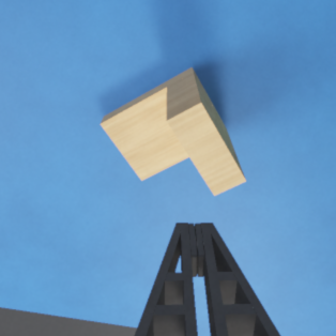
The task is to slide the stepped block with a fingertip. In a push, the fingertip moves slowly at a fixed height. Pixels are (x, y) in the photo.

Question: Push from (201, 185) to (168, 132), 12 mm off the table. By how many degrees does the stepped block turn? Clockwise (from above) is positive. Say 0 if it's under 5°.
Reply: 28
